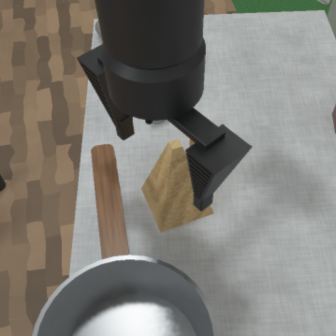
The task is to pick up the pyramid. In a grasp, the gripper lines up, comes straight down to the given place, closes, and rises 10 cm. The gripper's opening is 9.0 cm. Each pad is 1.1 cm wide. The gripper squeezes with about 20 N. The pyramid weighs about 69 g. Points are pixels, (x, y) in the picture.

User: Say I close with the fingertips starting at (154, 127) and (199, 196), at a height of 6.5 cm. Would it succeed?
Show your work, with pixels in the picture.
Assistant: Way in: clear.
The fingers overlap it by 2.1 cm from their tips.
Width at the pads: 2.1 cm
Once gripped, the pads press on it about 15° from head-on.
Weight: about 69 g
Center of mass: (176, 186), 0.0 cm horizontally from the middle of where it's gripped
The pads can hold that.
Answer: Yes.
